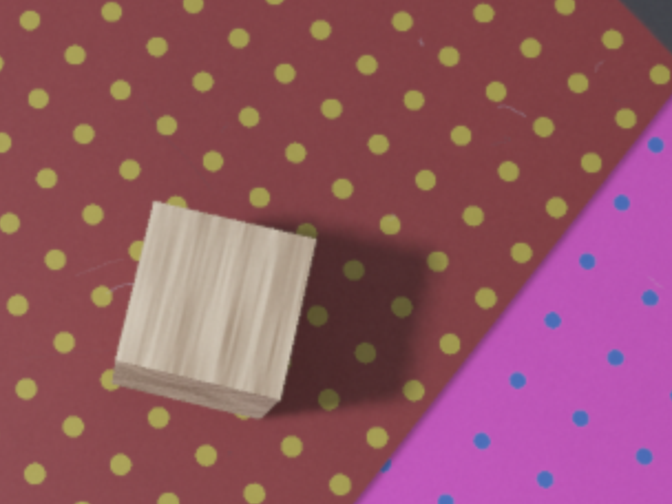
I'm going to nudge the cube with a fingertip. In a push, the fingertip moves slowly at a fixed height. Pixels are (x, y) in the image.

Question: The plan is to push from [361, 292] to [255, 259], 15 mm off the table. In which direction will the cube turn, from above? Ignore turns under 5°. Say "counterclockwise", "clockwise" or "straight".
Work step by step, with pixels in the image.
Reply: In the image, it goes mostly left.
The center of mass is at [208, 315]. Projected to the push's height, it's at [206, 319].
The push's line passes above the center of mass.
Pushing left, above the center of mass, turns it counterclockwise.
Answer: counterclockwise
